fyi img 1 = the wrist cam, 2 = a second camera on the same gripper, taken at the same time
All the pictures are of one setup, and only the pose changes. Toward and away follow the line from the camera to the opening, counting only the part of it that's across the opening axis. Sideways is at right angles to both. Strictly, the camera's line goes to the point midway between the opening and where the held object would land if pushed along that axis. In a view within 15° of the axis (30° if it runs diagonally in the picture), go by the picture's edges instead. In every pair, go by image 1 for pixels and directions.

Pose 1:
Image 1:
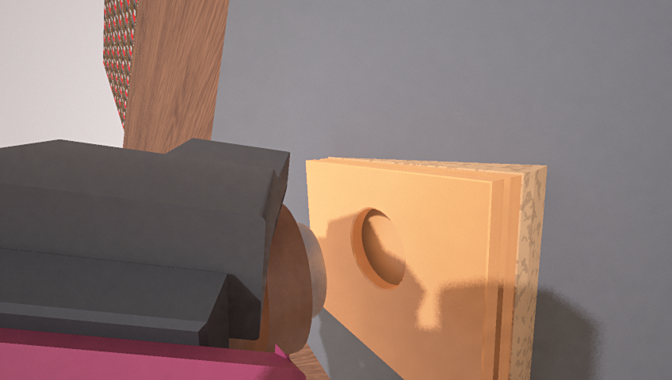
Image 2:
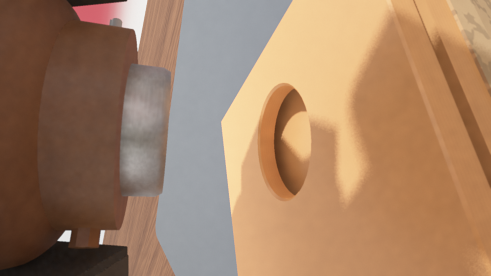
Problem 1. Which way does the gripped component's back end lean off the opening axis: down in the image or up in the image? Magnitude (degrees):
Up, 6°

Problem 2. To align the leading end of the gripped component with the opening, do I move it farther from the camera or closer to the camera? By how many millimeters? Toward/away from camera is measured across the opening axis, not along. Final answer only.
Farther, 2.6 mm

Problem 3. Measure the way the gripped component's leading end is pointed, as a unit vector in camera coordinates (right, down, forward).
[0.86, -0.05, 0.51]

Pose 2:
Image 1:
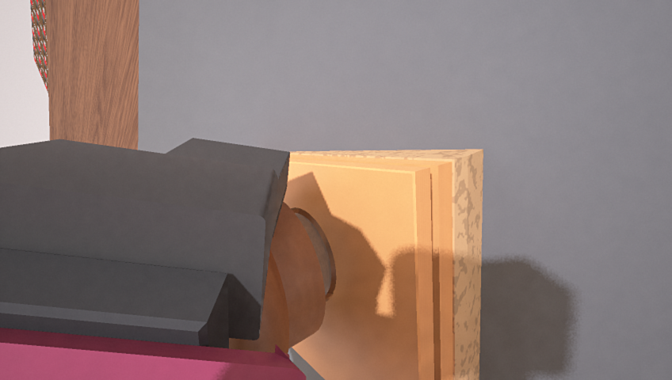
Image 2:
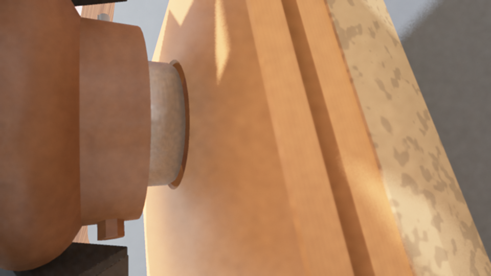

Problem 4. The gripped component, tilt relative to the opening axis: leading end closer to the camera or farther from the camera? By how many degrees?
0°

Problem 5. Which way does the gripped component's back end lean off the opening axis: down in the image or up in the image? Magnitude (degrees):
0°

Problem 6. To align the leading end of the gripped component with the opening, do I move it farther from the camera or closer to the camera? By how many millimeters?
Farther, 0.1 mm

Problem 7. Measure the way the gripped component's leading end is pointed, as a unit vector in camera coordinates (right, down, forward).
[0.77, -0.21, 0.61]

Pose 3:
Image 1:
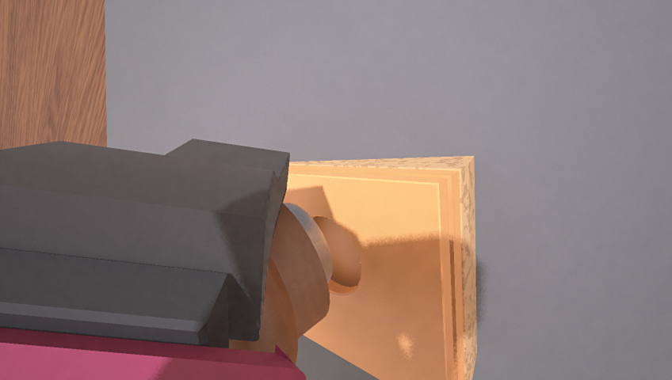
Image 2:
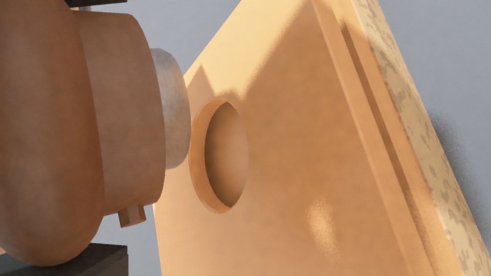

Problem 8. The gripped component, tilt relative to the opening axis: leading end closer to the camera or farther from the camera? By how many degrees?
Closer, 10°

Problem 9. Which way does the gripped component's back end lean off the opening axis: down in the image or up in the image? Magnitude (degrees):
Down, 1°

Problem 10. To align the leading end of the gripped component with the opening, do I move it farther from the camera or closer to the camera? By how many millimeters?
Farther, 9.1 mm

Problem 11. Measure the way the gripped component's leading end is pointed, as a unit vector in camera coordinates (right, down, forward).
[0.73, -0.36, 0.58]
